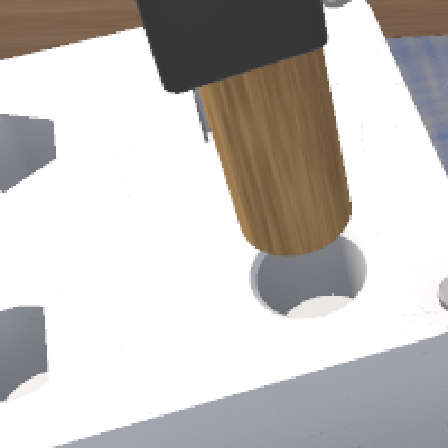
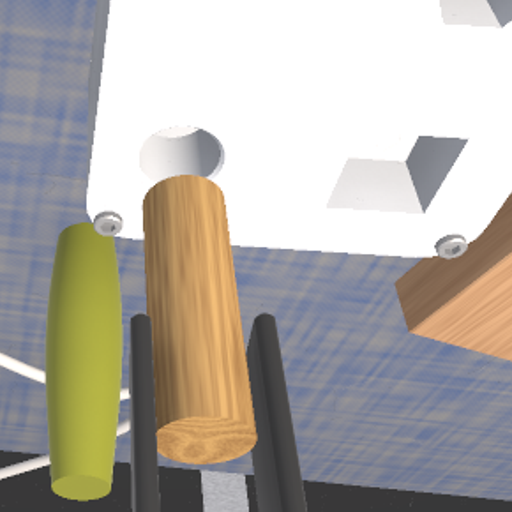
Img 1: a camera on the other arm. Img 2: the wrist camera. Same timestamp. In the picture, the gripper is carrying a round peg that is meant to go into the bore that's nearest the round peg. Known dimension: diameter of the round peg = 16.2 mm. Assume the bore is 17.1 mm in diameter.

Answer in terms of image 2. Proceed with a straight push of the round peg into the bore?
Yes. It's lined up and straight, so push it straight in.
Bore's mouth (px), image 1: x=310, y=270
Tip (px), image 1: x=295, y=213
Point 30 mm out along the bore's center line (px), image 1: x=275, y=124
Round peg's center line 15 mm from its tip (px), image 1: x=277, y=136
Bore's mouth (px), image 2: x=179, y=160
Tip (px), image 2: x=183, y=204
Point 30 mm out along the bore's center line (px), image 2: x=189, y=272
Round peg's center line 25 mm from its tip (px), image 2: x=192, y=305
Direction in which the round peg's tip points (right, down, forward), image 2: [0.04, -0.77, 0.64]
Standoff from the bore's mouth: 12.8 mm
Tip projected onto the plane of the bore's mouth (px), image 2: x=179, y=159
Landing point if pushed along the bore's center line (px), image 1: x=309, y=270

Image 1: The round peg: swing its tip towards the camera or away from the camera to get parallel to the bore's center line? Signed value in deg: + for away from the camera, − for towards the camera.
0
